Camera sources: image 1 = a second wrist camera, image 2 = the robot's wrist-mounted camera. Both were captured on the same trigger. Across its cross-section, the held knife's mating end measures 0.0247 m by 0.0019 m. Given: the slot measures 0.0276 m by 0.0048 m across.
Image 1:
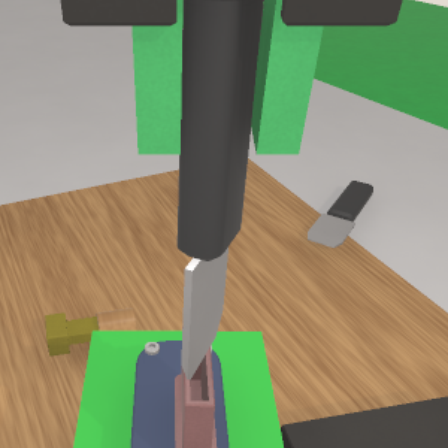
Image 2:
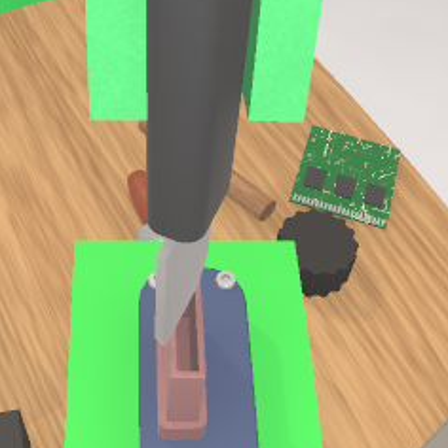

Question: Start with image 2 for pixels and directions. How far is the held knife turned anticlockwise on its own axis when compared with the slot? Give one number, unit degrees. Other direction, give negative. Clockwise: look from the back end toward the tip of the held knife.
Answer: -25

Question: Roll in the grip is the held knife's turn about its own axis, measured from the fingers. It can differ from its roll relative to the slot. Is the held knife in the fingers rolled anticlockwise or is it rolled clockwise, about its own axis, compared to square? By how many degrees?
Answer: Clockwise, 25°

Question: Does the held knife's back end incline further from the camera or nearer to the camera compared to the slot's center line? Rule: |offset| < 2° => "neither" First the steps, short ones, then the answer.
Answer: If it were straight, the held knife would be seen about 32° from end-on
It's seen about 31° from end-on
Its back end leans 32 - 31 = 1° nearer to the camera, so its tip points further from the camera
=> neither

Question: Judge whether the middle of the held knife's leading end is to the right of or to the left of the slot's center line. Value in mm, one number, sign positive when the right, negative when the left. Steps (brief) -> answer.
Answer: Tip at (181, 313), slot at (185, 317)
Gap along the axis ≈ 1.7 mm
Pushed straight in, it lands at (180, 317)
Its miss has a component of 5.1 px to the left
Scale that way ≈ 4.44 px/mm
Offset = 5.1 / 4.44 = 1.1 mm
=> -1.1
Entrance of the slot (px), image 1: (197, 361)
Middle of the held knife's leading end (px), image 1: (202, 357)
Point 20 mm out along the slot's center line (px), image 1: (200, 306)
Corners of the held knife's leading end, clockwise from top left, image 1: (212, 336), (215, 337), (190, 380), (187, 379)
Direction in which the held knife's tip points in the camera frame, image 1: [-0.01, 0.82, 0.57]
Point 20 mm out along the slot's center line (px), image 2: (190, 266)
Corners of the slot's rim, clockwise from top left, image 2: (173, 267), (193, 267), (199, 371), (177, 371)
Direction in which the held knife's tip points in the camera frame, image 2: [0.01, 0.57, 0.82]
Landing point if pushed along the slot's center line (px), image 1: (201, 361)
